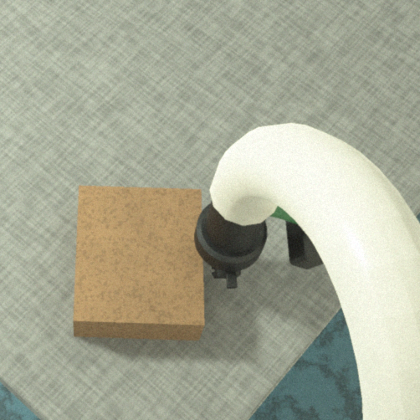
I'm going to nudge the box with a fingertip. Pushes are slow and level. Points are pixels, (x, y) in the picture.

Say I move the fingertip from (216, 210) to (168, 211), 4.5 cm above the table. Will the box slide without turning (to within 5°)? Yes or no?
No
